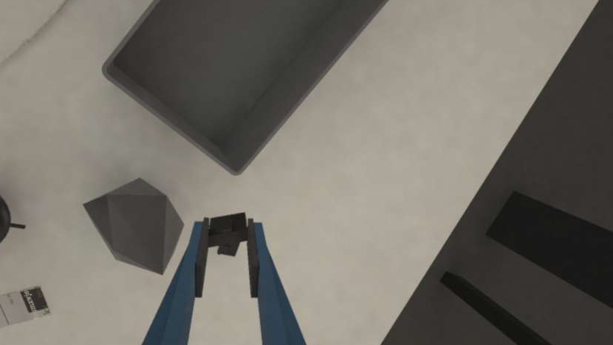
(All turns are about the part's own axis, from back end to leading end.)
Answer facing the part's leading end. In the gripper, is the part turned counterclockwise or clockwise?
Clockwise
